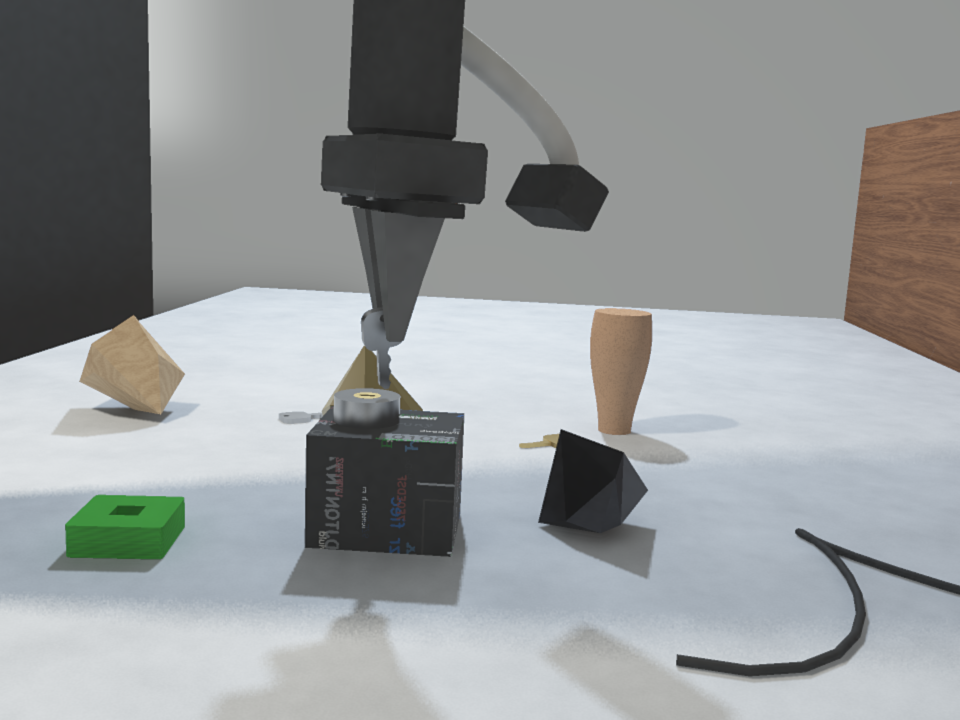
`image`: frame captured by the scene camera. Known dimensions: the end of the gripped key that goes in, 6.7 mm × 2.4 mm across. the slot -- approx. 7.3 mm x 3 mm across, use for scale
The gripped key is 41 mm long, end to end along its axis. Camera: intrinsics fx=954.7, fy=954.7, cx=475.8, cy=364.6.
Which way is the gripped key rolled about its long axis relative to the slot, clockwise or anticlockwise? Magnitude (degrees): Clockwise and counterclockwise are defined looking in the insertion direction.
Can't tell exactly from this view: probably between 2 deg anticlockwise and 34 deg anticlockwise. A closer look or another angle would help.
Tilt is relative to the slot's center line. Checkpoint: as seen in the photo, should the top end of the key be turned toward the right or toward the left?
right
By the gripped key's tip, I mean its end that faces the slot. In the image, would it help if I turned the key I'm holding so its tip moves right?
No
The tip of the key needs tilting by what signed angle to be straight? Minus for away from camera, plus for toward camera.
+20°
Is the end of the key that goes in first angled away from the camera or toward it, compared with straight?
away
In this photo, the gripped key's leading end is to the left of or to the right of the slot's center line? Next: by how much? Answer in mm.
Right, 9 mm
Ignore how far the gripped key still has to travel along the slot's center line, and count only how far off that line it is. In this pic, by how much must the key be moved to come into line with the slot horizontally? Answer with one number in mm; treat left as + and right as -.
+9 mm
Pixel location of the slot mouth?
[367, 395]
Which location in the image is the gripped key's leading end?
[386, 387]
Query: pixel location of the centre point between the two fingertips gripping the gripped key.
[390, 339]
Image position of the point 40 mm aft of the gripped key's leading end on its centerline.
[382, 311]
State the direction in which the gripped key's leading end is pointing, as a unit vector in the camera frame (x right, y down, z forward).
[-0.01, 0.86, 0.52]
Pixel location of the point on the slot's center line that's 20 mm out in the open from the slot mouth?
[368, 353]
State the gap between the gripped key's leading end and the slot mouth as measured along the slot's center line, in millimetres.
4 mm
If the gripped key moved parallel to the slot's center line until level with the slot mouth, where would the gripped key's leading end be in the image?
[385, 396]
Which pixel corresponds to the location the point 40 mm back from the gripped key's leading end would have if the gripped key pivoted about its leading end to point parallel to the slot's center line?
[388, 302]
